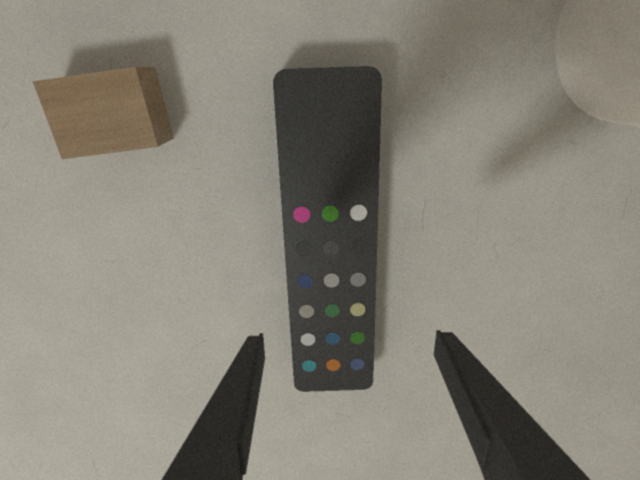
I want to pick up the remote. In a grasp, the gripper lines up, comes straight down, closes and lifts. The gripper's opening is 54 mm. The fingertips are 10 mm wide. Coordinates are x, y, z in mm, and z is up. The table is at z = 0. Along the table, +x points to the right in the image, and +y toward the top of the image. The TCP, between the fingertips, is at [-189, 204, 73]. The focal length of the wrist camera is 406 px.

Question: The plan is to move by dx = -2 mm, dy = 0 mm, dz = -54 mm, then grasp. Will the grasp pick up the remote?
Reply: No.

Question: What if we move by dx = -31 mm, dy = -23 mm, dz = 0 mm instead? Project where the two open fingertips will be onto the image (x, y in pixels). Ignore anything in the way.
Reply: [175, 403] and [334, 399]
